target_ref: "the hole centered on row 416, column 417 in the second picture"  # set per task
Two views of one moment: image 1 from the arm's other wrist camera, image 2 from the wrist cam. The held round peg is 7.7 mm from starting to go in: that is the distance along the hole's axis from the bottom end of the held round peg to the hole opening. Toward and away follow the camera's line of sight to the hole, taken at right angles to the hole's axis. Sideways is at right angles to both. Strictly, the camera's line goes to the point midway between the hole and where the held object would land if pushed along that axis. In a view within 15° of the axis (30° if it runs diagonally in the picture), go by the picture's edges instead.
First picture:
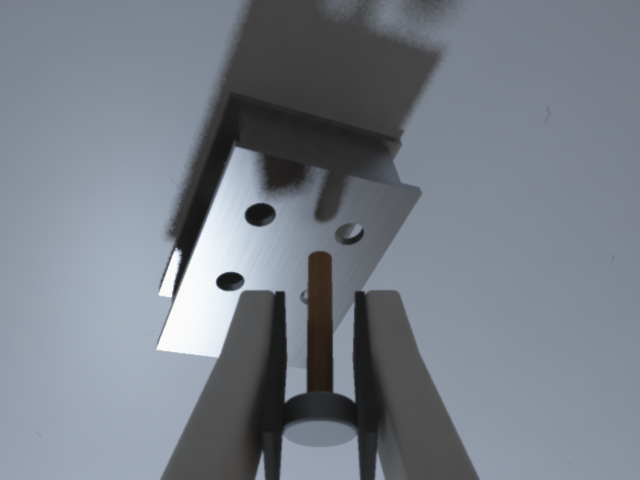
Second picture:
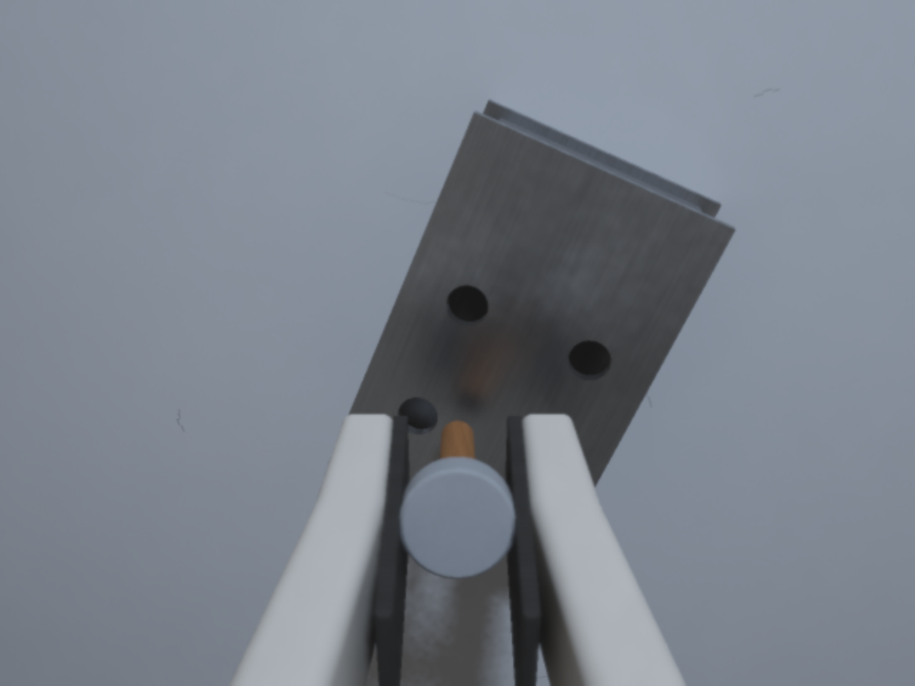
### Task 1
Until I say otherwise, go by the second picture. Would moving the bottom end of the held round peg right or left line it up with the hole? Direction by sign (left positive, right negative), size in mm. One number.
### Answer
8.3
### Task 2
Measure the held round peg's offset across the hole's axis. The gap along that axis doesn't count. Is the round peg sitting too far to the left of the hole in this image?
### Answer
No
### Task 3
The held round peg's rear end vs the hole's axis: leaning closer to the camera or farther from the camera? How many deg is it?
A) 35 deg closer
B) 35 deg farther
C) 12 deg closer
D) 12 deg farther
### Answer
C
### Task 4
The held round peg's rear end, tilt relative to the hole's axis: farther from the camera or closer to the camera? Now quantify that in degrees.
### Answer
12 deg closer
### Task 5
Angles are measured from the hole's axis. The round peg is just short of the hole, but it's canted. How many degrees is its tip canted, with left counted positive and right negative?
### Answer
+4°
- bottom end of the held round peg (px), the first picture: (320, 257)
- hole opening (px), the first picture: (349, 234)
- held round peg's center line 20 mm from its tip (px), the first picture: (320, 328)
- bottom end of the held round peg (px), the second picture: (457, 436)
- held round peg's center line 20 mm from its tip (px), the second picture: (457, 469)
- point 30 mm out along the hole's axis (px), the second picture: (383, 491)
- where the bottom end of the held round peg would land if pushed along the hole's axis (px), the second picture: (463, 419)
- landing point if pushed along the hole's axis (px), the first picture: (315, 237)
